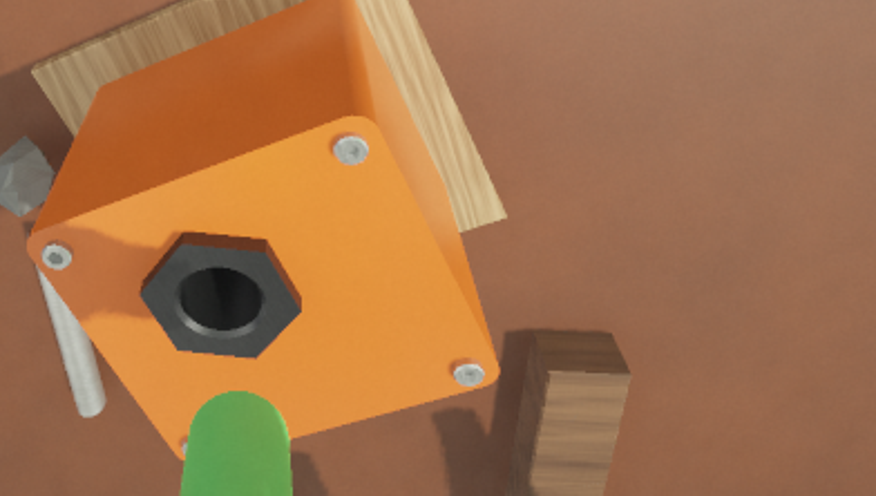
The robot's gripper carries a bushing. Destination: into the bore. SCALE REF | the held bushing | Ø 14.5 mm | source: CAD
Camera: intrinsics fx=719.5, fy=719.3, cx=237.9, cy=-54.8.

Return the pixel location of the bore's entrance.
(219, 303)
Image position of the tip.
(238, 441)
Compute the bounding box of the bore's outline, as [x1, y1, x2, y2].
[178, 271, 261, 334]
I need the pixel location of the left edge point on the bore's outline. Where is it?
(178, 298)
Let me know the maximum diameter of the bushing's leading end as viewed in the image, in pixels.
102
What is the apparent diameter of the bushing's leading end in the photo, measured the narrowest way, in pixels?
99
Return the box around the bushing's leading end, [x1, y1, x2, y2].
[188, 390, 288, 491]
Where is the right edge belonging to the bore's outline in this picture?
(261, 308)
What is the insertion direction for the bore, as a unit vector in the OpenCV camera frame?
[0.07, -0.36, 0.93]
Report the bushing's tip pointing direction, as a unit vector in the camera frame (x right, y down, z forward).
[0.03, 0.00, 1.00]
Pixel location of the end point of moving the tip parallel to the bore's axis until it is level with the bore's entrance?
(248, 298)
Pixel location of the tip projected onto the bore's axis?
(203, 446)
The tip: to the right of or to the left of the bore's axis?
Right
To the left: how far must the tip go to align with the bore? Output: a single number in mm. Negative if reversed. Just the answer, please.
5.0
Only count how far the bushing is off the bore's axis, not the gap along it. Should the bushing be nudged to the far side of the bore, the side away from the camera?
Yes
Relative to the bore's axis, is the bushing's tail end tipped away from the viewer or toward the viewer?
Toward
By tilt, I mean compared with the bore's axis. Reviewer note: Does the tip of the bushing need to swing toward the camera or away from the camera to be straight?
The tip needs to swing 21° toward the camera.
